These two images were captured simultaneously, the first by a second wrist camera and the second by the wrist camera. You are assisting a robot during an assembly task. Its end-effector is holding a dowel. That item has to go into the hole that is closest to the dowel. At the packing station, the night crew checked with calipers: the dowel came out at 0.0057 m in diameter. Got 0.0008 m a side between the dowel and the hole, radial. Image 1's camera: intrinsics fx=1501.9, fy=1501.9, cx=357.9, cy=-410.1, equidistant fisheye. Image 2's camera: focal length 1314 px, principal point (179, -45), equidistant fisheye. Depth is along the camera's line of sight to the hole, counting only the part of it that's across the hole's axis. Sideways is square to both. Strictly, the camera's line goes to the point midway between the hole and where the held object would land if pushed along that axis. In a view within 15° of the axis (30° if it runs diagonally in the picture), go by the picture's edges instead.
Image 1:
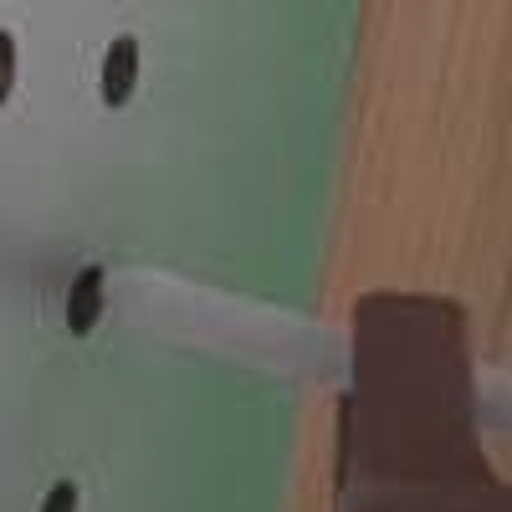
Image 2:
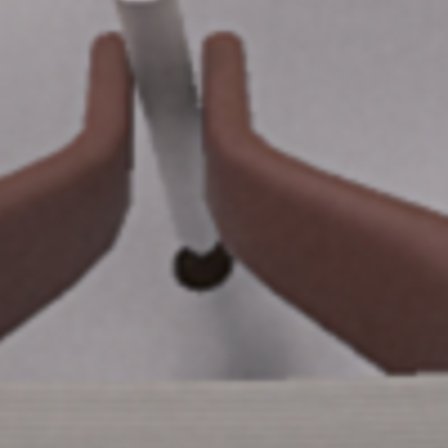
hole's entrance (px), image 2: (202, 264)
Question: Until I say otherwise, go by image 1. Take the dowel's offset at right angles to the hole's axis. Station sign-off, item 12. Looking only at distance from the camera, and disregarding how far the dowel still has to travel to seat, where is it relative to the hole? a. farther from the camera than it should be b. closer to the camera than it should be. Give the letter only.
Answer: a
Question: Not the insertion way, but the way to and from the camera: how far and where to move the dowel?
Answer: 2.0 mm closer to the camera
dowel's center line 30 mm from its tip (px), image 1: (407, 377)
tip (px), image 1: (107, 285)
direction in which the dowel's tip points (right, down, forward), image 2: [0.13, 0.67, 0.73]
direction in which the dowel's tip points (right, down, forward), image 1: [-0.93, -0.11, 0.36]
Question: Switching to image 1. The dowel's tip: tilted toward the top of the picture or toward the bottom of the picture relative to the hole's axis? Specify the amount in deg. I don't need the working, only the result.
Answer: up, 3°
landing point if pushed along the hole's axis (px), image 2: (203, 244)
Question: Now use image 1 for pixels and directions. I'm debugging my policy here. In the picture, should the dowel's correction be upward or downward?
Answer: Downward
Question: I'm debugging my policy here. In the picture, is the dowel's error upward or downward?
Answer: Upward
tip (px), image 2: (202, 241)
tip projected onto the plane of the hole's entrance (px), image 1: (100, 283)
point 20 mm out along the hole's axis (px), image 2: (171, 167)
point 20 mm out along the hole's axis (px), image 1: (285, 352)
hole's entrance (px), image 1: (86, 300)
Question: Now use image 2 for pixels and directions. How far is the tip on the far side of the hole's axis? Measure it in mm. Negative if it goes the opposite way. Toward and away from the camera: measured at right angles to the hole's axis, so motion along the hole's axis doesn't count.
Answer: 2.6
